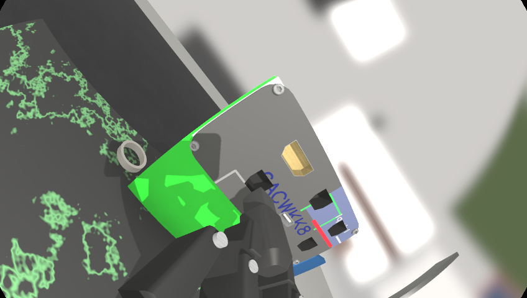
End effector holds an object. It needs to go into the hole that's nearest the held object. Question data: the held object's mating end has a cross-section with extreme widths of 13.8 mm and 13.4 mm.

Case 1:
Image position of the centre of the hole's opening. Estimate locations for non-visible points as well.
(258, 183)
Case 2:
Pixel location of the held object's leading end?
(256, 198)
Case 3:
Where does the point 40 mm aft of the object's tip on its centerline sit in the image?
(269, 261)
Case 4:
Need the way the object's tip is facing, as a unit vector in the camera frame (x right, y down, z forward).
[-0.16, -0.51, 0.84]
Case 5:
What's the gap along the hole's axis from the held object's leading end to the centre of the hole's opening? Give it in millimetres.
12.8 mm
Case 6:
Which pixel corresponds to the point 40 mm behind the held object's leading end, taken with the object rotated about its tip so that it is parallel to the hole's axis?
(257, 252)
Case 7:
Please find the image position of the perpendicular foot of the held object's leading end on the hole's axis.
(258, 194)
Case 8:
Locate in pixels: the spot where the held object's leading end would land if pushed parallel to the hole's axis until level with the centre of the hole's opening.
(256, 187)
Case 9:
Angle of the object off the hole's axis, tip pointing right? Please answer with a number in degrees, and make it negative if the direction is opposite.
-7
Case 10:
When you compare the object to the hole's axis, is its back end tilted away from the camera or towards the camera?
Away
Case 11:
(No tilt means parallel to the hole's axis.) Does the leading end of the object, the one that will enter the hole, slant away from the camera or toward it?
toward
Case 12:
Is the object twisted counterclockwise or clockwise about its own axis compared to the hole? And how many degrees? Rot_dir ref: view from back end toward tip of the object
0 degrees
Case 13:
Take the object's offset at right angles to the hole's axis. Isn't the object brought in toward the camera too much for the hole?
No
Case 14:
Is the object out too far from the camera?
Yes
